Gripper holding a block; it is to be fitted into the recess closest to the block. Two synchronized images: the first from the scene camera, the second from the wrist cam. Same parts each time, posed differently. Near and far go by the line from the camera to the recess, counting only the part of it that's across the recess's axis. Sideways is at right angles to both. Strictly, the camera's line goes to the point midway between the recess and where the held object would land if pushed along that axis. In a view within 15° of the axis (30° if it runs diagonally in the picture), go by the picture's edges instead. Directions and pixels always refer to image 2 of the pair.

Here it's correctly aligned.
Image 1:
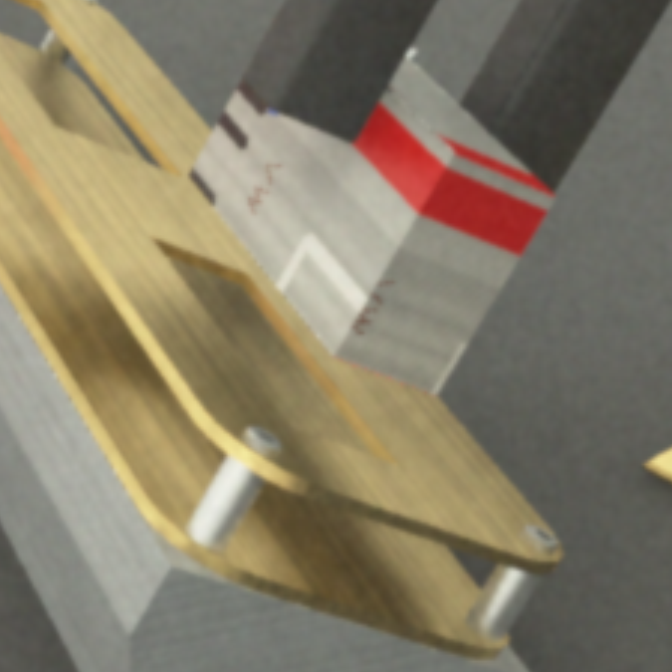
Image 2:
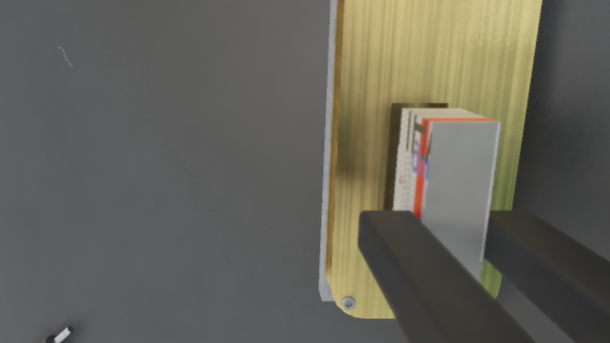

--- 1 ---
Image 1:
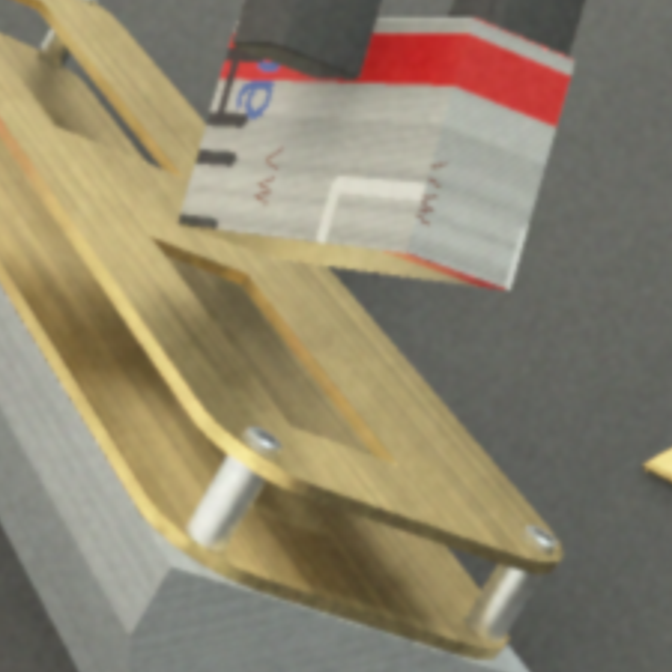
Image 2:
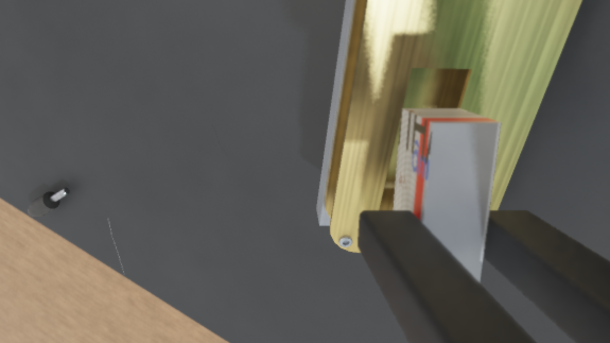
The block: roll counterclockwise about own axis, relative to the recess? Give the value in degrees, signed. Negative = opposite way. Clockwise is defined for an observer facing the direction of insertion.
1.5
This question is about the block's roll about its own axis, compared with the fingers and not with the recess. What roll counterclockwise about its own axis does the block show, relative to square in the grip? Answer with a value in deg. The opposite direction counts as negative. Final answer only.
0.0
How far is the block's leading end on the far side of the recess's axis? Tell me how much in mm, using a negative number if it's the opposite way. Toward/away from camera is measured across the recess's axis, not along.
4.1
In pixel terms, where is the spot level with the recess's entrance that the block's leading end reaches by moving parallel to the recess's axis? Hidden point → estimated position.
(408, 168)
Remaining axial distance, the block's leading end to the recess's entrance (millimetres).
15.0 mm

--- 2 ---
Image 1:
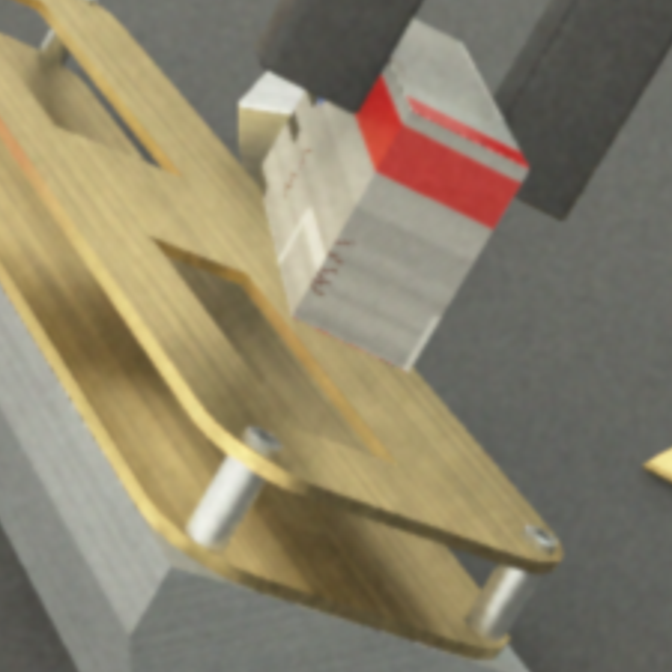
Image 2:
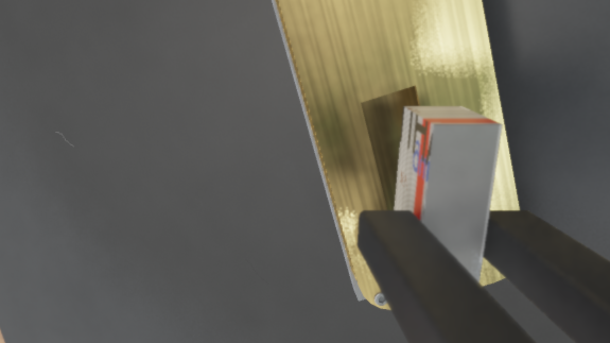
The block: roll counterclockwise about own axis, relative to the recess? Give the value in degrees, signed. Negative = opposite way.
-17.7
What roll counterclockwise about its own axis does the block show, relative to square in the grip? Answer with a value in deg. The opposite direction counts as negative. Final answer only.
0.0
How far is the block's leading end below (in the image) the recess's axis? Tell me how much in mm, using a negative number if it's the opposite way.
2.6
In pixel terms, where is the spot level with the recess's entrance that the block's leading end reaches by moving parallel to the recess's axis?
(410, 187)
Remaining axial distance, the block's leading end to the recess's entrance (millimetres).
12.5 mm

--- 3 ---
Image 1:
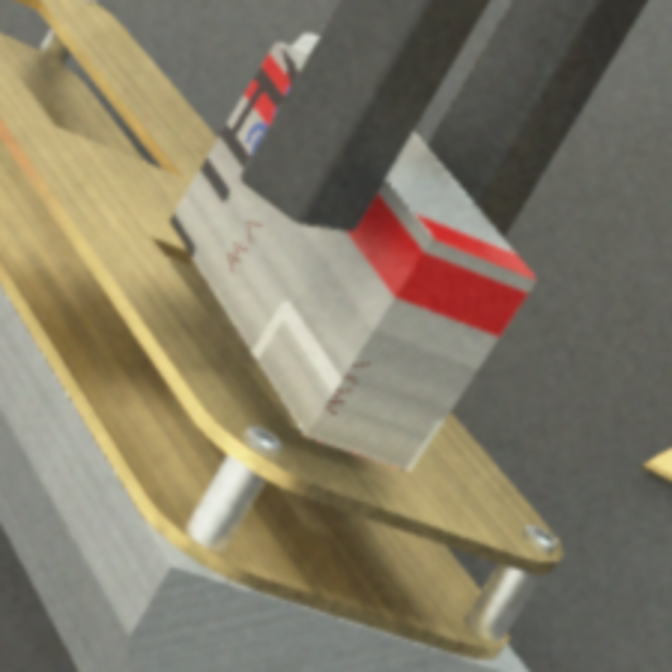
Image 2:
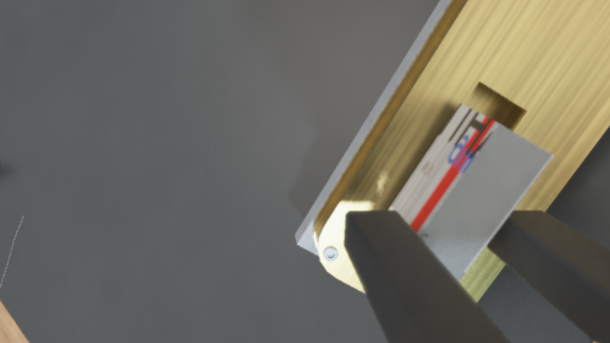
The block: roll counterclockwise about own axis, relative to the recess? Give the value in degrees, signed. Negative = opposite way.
0.8
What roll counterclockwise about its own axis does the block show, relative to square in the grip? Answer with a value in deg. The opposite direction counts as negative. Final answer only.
-28.5
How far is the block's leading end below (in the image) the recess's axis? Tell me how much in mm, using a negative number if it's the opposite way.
4.6
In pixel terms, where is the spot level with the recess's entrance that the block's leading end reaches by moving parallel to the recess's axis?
(424, 194)
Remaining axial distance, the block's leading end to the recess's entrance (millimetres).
3.3 mm
